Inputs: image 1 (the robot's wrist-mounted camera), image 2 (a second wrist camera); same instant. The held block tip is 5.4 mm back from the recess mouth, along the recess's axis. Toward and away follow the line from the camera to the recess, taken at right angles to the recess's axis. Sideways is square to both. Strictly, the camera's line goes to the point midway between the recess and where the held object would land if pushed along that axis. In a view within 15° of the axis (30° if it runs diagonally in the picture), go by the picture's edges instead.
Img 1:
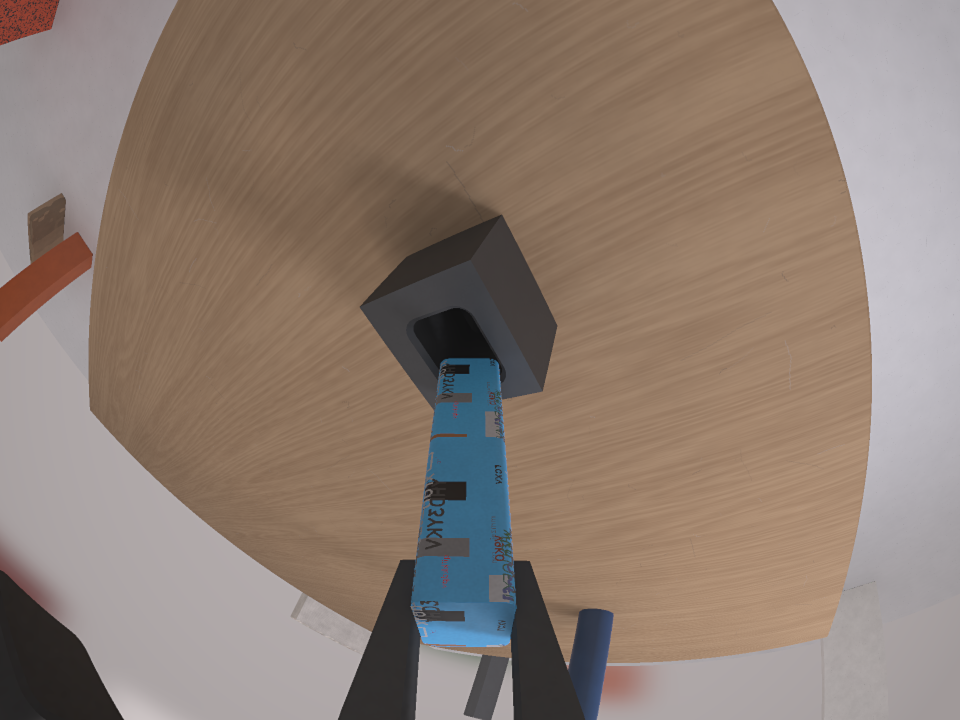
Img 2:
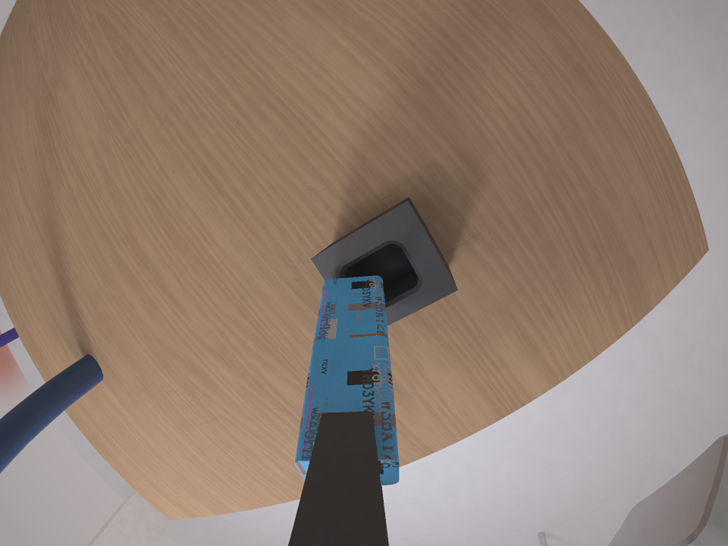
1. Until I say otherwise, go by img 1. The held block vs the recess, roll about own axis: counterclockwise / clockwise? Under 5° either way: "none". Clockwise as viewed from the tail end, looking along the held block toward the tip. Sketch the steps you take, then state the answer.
Across its tip, its midline runs from [441, 391] to [498, 391]
Matched to the recess, that would run from [445, 401] to [495, 380]
So it's rolled about 28° clockwise
=> Clockwise
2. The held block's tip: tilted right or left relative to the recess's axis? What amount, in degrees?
Left, 12°
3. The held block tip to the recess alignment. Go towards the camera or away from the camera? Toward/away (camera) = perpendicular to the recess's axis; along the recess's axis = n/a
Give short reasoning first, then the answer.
Img 1: tip at [469, 391], recess at [455, 353]
Img 2: tip at [354, 295], recess at [380, 278]
Let g be the gap along the axis, d the offset away from img 1's camera, and s the offset to the right in img 1
s ≈ 10.6 mm
In img 1 it looks 10.1 mm out along the axis: 0.68 g + 0.73 d - 0.04 s = 10.1
In img 2 it looks -9.1 mm across the axis (right is positive): -1.0 d + 0.02 s = -9.1
Solving: g = 5.5 mm, d = 9.3 mm
=> Towards
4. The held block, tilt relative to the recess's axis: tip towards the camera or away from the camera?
Away
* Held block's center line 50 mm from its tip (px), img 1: [467, 496]
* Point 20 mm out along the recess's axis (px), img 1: [437, 390]
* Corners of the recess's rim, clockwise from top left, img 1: [405, 327], [462, 307], [505, 379], [450, 391]
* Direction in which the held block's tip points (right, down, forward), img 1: [0.00, -0.53, 0.85]
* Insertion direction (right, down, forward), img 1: [0.27, -0.63, 0.73]
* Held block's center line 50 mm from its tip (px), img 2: [352, 375]
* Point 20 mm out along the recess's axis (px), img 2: [375, 292]
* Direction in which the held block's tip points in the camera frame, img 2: [0.00, -0.53, 0.85]
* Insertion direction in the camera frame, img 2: [0.16, -0.29, 0.94]
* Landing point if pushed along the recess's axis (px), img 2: [356, 291]
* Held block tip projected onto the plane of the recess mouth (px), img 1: [473, 381]
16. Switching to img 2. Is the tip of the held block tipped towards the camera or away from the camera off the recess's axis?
Towards
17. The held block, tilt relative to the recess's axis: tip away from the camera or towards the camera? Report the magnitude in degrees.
Towards, 11°
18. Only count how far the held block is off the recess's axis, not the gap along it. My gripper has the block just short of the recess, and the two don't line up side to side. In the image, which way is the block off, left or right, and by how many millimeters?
Left, 8.1 mm
